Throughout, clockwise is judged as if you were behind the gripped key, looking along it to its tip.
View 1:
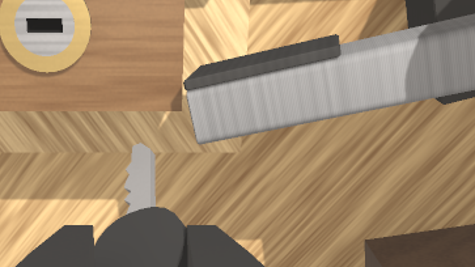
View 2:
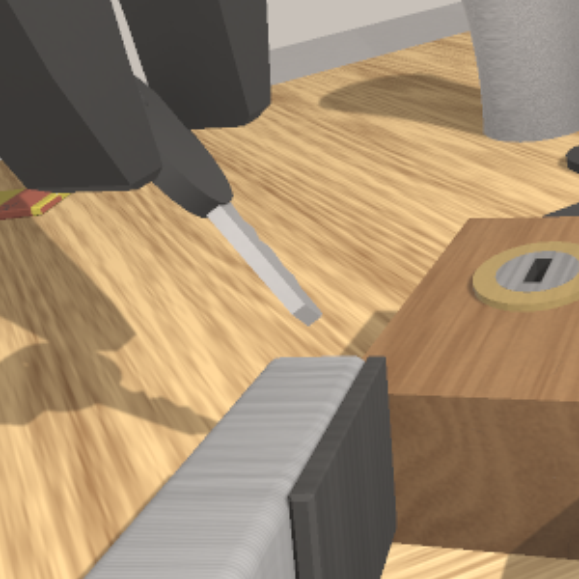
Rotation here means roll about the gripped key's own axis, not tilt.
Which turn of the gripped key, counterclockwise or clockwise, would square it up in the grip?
clockwise
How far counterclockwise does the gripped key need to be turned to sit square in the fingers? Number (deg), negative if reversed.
-30
